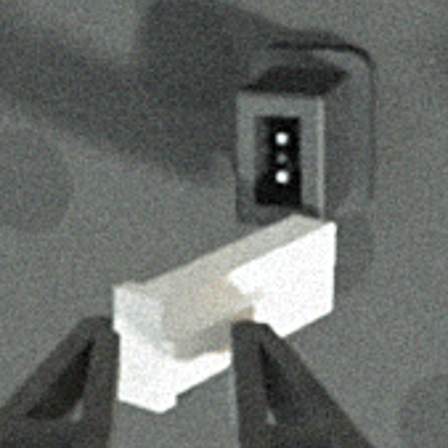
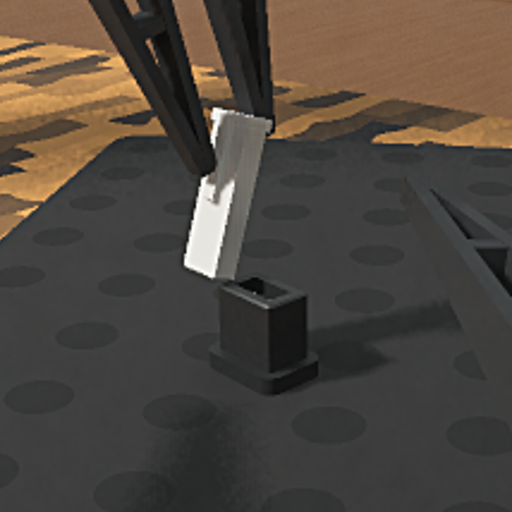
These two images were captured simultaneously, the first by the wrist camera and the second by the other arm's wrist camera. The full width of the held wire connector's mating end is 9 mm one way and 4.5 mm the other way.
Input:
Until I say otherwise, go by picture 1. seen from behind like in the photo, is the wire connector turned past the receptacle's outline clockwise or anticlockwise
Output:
clockwise
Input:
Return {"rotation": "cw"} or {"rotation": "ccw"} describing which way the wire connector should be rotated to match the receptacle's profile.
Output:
{"rotation": "ccw"}
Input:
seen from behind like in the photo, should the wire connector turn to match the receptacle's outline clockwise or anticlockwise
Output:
anticlockwise
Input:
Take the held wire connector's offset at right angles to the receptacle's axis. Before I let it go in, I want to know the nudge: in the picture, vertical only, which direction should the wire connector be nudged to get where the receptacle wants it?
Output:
Up
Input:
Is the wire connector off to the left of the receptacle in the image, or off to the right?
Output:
It's off to the right.
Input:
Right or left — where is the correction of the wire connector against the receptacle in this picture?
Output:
Left
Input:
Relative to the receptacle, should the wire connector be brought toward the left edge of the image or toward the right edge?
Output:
It should be brought toward the left edge.
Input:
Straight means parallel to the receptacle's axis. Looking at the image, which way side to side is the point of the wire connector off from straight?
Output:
Right
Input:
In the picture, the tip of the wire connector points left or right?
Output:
right
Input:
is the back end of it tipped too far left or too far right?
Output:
left
